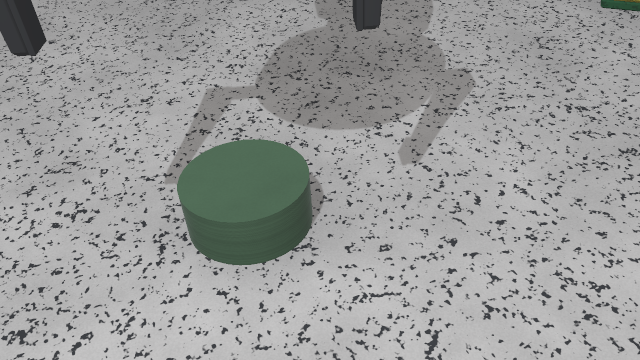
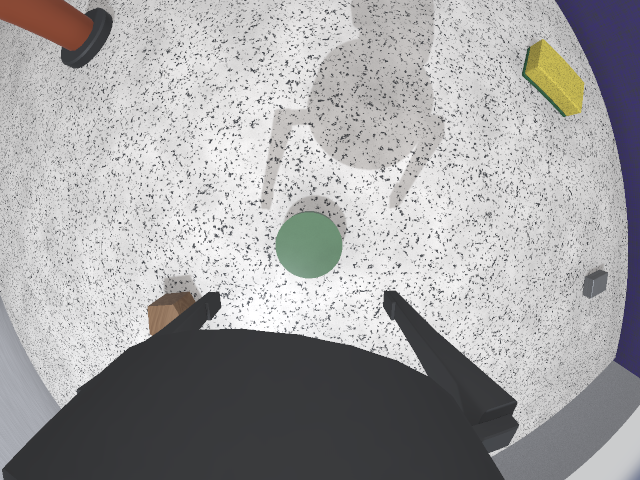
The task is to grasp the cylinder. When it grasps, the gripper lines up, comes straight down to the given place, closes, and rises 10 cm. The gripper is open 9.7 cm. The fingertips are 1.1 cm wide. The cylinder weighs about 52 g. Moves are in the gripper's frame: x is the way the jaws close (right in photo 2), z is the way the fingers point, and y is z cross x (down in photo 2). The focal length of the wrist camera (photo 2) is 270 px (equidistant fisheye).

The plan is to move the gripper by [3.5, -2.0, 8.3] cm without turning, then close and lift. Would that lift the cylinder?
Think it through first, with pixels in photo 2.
Open fingertips: [289, 243] and [399, 241]
Their height above the table: 1.2 cm
Way in: a finger hits the cylinder at [286, 251].
Answer: No

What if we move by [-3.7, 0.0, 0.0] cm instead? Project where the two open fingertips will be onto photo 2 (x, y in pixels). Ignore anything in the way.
[169, 296] and [320, 300]

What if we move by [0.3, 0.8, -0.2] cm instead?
[226, 312] and [388, 311]
